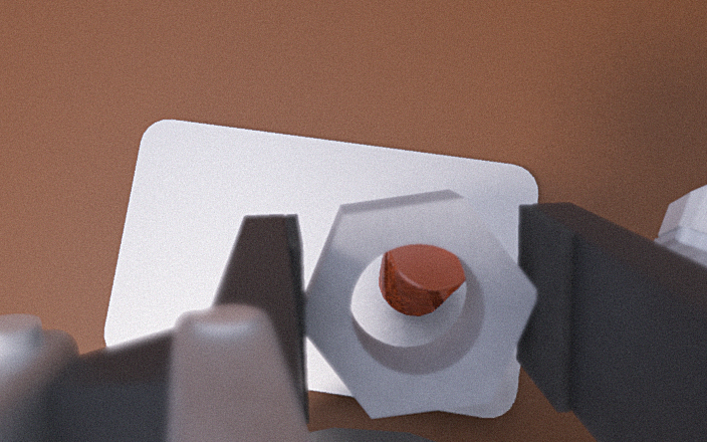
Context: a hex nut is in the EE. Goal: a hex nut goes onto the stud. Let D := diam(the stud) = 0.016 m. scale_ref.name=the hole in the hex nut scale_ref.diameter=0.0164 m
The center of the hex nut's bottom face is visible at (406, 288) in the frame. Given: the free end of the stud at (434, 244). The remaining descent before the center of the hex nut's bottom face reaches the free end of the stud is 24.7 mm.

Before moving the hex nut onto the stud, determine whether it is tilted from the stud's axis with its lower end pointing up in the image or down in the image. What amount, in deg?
18° up

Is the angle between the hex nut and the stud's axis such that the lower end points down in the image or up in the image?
up

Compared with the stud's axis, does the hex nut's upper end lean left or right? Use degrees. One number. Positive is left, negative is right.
-2

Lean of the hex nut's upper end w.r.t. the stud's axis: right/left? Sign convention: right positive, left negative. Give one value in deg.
2

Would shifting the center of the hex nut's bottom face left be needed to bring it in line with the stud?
no

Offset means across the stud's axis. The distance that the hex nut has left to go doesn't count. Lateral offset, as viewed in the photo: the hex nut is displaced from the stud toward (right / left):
Left

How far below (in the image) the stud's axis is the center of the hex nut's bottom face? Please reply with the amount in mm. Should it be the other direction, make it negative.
10.3

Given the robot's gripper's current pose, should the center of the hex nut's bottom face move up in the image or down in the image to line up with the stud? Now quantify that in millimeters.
10.3 mm up

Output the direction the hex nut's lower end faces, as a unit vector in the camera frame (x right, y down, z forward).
[0.03, -0.11, 0.99]

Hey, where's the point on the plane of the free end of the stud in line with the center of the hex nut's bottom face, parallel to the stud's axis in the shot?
(397, 306)

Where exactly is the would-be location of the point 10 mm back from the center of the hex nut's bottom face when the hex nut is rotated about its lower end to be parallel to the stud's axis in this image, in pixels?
(411, 279)

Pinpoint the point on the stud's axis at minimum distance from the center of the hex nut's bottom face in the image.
(450, 214)
